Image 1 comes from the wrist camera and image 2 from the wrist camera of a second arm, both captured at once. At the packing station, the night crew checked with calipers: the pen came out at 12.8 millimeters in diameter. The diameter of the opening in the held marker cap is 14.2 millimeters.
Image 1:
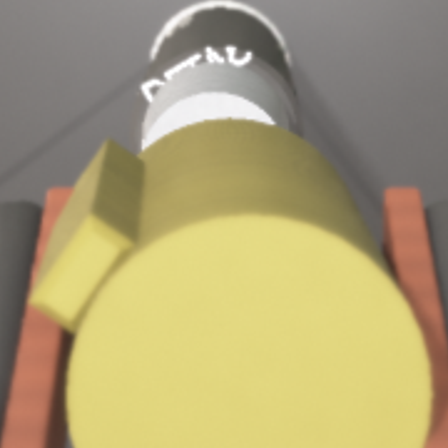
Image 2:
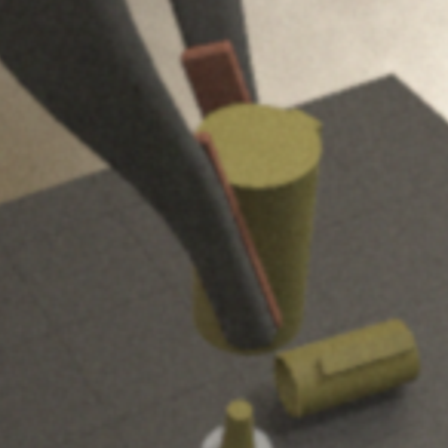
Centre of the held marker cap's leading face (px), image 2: (247, 314)
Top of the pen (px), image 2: (239, 409)
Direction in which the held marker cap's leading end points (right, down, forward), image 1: [-0.03, -0.04, 1.00]
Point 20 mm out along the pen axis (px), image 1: (209, 245)
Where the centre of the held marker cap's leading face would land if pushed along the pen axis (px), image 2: (241, 416)
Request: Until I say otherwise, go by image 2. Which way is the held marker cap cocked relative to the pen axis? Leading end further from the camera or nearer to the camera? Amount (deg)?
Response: Further, 2°
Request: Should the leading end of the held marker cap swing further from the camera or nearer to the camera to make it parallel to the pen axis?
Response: Nearer
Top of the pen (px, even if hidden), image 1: (213, 190)
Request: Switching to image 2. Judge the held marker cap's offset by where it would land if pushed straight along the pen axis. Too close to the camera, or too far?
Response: Too close.
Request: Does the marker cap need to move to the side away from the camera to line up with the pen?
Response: Yes
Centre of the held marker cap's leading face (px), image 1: (229, 249)
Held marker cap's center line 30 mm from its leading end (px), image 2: (255, 157)
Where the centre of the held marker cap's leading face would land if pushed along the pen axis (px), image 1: (230, 183)
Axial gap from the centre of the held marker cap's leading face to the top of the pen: 24 mm
